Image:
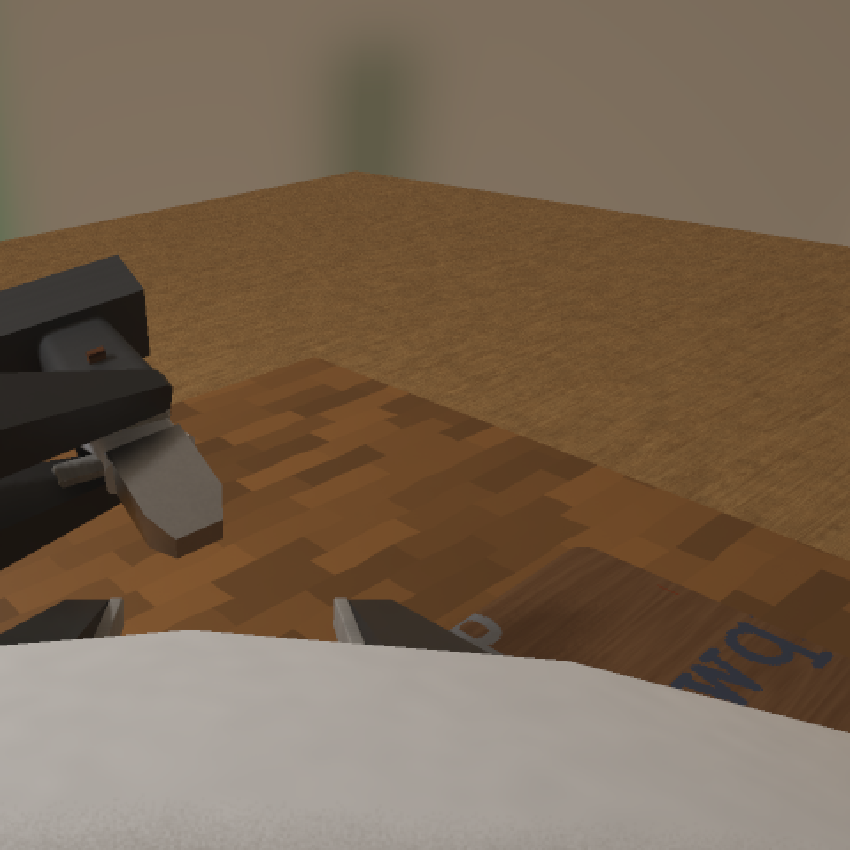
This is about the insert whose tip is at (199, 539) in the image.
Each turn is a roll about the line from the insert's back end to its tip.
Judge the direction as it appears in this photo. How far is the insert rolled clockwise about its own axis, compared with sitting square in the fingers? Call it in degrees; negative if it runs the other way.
-8

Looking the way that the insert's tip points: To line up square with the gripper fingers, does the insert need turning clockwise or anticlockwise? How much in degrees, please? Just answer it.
Anticlockwise, 8 degrees

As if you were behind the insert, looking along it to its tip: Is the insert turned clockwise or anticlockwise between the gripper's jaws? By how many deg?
Clockwise, 8 degrees
